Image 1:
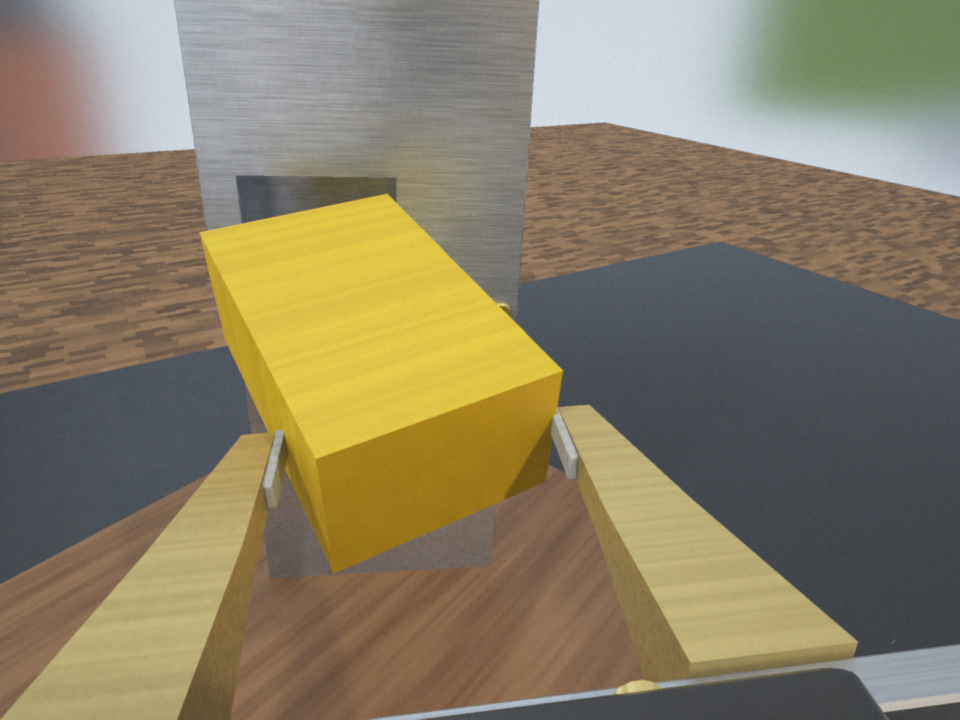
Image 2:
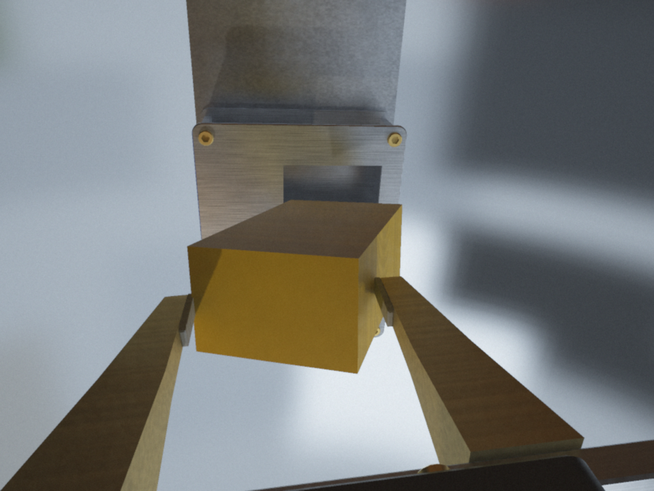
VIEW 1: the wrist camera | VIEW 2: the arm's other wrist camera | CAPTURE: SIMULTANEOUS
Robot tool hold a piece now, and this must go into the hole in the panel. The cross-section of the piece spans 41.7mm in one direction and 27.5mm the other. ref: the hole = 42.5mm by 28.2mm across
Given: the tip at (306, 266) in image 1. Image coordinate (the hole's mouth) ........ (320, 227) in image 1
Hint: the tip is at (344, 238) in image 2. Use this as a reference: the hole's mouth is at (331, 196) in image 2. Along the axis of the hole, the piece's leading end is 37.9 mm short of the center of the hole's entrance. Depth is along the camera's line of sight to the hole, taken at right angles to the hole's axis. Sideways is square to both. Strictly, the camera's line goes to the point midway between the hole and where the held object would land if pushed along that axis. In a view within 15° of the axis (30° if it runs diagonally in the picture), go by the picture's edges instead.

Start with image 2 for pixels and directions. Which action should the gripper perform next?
Tilt the piece's back end 18 degrees right and 19 degrees to the far side, pivoting on its tip. Turn it 4 degrees clockwise, as seen from its back end. Shift the piece 0.7 mm right and 1.8 mm to the near side. Then guide it straight in.
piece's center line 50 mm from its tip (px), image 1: (396, 398)
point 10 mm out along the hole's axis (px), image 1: (317, 238)
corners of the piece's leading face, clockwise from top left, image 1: (199, 232), (387, 194), (391, 293), (224, 338)
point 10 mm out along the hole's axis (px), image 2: (335, 205)
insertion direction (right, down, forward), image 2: [-0.12, -0.45, 0.88]
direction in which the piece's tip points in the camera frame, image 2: [0.28, -0.25, 0.93]
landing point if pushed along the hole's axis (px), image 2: (331, 200)
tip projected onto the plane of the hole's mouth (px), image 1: (319, 220)
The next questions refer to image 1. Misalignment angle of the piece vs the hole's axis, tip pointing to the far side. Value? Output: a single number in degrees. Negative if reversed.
-3
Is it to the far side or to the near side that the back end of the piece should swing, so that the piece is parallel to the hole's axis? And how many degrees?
near side, 3 degrees
